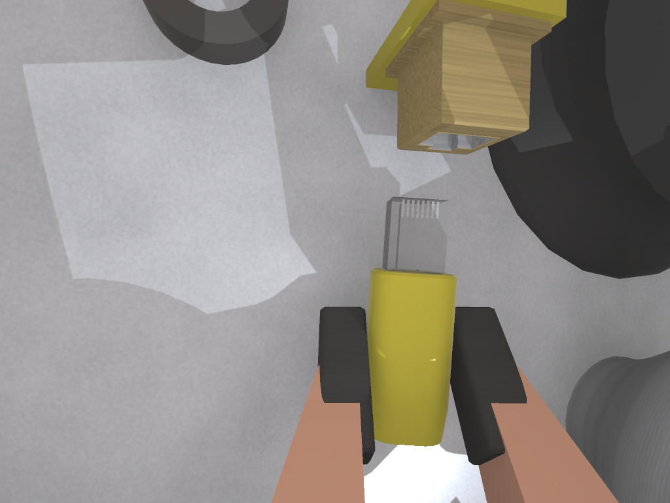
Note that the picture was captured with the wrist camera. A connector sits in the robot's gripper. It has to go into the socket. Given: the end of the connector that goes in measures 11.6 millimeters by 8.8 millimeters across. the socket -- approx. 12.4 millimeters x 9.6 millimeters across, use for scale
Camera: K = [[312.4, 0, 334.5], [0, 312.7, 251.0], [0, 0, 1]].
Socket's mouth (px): (456, 141)
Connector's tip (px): (416, 200)
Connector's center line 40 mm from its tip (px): (403, 388)
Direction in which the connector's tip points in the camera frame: [0.07, -1.00, -0.01]
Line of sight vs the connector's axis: 80.8 deg
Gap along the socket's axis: 10.9 mm
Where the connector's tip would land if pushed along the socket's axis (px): (417, 148)
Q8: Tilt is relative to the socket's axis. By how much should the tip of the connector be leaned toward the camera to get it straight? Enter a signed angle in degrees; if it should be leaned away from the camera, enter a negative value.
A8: 2.8°
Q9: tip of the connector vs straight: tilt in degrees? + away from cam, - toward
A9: +2.8°
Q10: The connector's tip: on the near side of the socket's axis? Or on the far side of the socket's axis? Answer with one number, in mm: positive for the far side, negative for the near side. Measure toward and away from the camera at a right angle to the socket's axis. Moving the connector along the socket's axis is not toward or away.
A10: +2.7
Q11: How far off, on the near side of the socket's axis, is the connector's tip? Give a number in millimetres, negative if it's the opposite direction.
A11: -2.7
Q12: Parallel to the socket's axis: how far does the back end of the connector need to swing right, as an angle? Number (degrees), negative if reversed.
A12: +3.0
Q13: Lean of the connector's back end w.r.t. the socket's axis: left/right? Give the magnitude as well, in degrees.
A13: Left, 3.0 deg
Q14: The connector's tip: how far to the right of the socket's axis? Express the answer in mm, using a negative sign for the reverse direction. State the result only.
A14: -7.5
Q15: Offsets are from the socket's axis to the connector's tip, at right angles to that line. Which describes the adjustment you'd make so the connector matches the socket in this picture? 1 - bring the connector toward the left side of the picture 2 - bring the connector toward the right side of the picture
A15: 2
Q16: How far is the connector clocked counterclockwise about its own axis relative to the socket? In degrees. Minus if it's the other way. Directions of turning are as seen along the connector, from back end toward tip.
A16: +14.0
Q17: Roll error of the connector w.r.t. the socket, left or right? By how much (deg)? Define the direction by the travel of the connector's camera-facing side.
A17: Left, 14.0 deg
